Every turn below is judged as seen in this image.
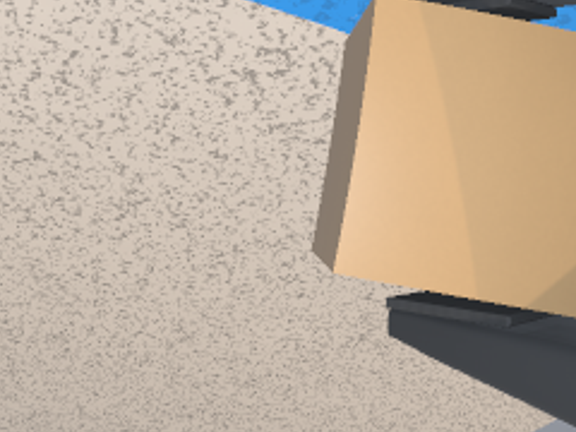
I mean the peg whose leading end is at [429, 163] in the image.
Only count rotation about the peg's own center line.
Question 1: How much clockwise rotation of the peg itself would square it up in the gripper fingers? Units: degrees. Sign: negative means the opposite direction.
-9.9
